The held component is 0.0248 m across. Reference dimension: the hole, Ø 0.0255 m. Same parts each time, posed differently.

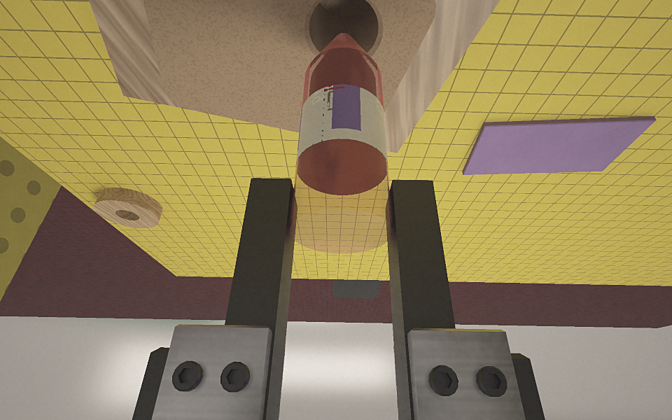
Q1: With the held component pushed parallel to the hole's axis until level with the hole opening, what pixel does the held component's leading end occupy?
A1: (343, 32)

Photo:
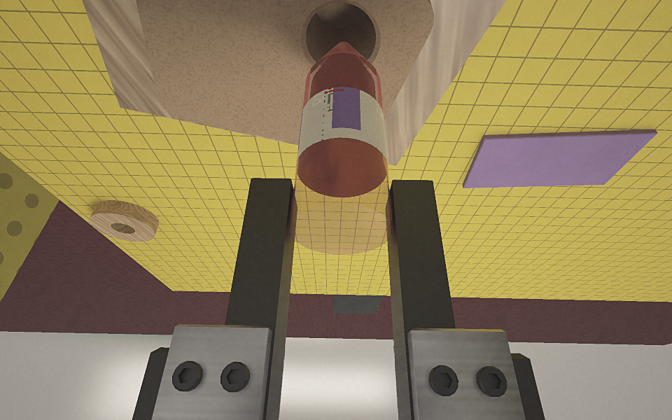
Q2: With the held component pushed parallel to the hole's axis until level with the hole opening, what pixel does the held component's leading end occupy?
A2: (343, 48)

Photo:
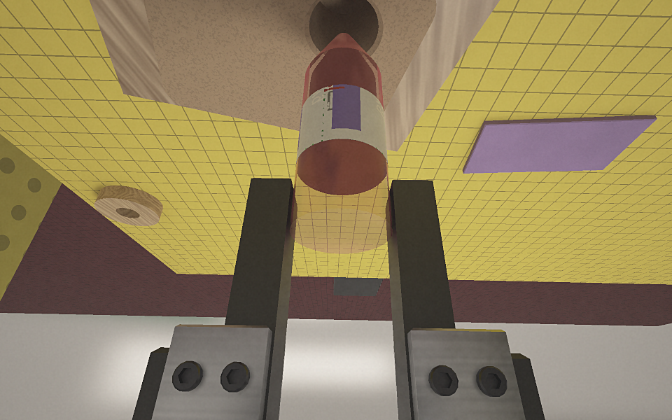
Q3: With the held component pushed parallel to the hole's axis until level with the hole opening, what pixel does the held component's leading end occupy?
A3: (343, 31)

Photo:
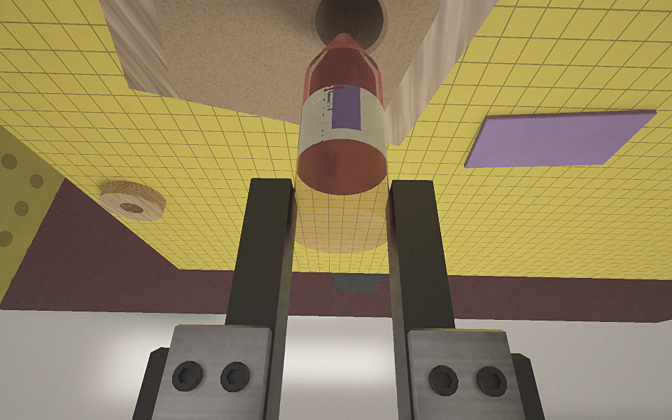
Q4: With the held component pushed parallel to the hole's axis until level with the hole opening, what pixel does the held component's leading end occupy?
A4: (343, 25)
